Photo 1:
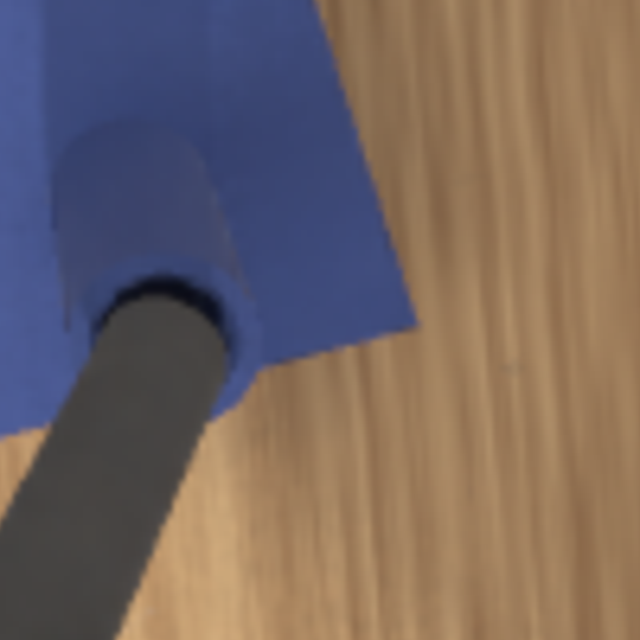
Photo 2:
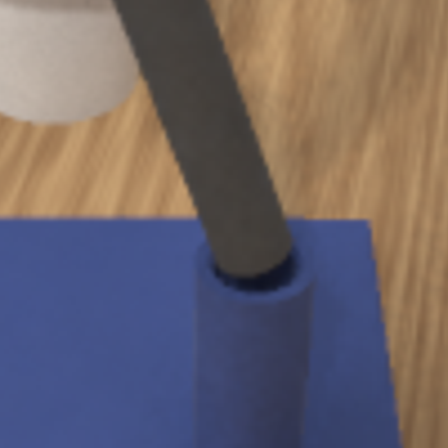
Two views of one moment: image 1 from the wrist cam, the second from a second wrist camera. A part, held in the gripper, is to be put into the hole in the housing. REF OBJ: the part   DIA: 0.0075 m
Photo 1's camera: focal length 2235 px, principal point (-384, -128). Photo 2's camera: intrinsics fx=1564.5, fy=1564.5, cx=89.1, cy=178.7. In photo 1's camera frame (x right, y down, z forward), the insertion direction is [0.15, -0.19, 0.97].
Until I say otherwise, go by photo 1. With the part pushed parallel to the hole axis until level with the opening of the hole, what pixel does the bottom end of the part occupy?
(164, 343)
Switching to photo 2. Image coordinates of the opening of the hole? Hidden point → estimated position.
(255, 261)
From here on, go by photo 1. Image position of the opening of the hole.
(164, 342)
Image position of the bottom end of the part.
(166, 350)
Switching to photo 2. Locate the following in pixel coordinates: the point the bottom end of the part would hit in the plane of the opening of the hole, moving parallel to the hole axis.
(255, 261)
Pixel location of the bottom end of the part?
(255, 253)
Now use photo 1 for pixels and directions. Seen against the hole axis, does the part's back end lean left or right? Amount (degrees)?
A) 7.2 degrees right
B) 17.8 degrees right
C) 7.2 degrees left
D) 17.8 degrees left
D
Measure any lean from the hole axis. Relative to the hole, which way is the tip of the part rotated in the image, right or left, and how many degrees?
Right, 17.8 degrees
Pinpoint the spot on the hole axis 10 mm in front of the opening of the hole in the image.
(181, 414)
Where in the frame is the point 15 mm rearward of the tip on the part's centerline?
(105, 476)
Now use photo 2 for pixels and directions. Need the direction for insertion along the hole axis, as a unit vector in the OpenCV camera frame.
[0.03, 0.78, 0.62]
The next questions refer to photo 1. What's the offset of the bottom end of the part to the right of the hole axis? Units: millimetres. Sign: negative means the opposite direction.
0.0
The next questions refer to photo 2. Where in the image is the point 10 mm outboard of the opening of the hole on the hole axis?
(259, 177)
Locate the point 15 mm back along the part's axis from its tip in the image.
(208, 128)
